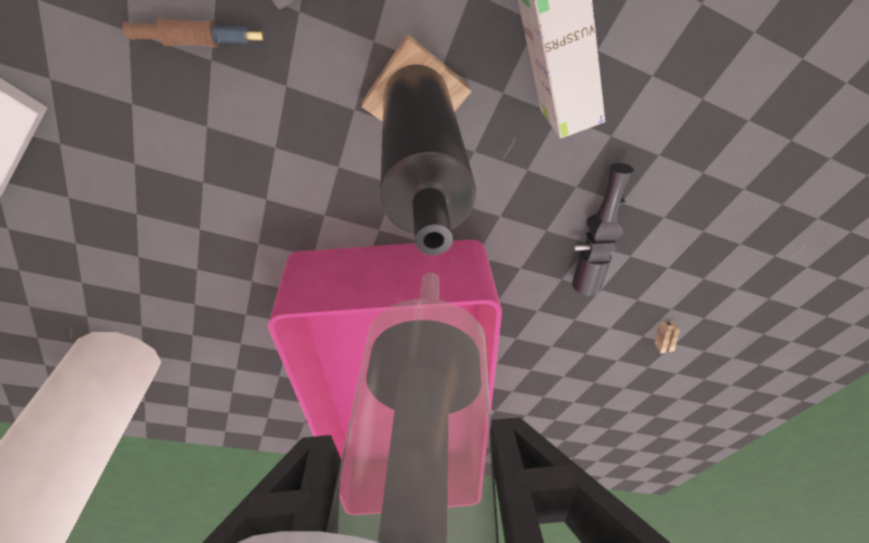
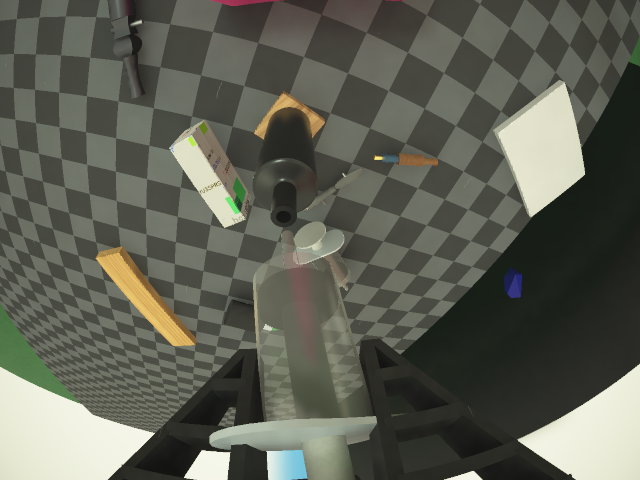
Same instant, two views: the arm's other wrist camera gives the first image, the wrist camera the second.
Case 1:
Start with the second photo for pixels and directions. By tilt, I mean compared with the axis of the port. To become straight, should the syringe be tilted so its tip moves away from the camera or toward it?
It should be tilted so its tip moves away from the camera.
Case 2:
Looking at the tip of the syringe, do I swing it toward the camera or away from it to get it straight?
Away
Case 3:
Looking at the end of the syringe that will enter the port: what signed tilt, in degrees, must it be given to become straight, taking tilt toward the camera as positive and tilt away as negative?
-2.0°
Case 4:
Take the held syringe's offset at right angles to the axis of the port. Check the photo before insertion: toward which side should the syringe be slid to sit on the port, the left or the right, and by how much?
The left, 1.5 mm
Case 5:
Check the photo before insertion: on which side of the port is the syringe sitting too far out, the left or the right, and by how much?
The right, 1.5 mm
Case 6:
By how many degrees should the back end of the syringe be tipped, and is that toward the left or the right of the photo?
6.9°, toward the left.
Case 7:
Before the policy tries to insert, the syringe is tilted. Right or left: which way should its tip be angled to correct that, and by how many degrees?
Right, 6.9 degrees
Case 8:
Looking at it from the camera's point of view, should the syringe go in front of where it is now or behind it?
behind
